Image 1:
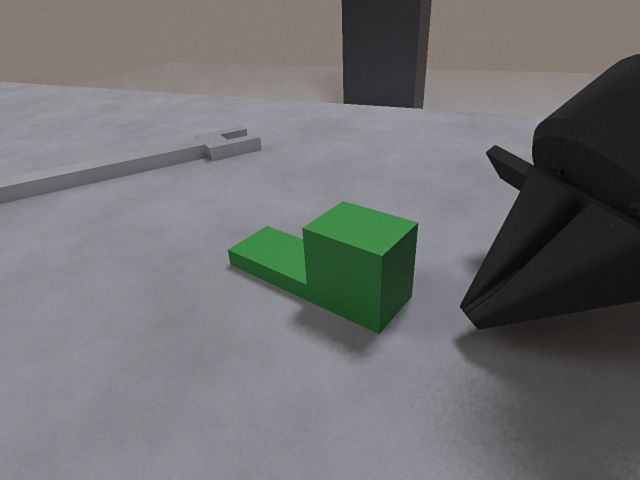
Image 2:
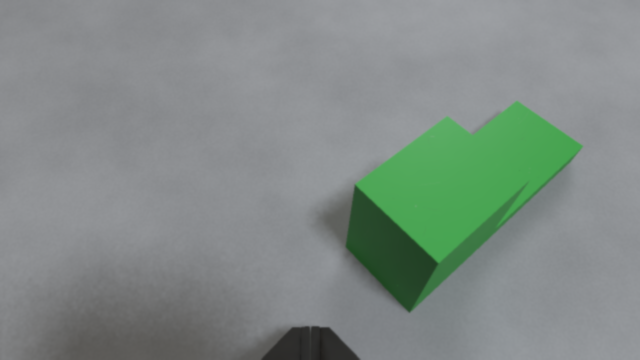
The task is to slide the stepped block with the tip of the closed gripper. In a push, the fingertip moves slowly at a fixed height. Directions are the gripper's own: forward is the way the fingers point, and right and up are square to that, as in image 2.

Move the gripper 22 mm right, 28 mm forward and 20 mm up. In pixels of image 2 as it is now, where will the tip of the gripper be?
(382, 222)

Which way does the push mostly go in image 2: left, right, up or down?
up

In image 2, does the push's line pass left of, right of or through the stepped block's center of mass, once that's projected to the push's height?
Left of it

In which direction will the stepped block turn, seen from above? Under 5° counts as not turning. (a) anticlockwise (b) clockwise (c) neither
b

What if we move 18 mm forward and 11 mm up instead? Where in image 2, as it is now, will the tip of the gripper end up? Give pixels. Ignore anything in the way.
(310, 263)

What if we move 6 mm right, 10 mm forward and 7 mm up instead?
(332, 290)

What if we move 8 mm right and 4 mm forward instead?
(337, 325)
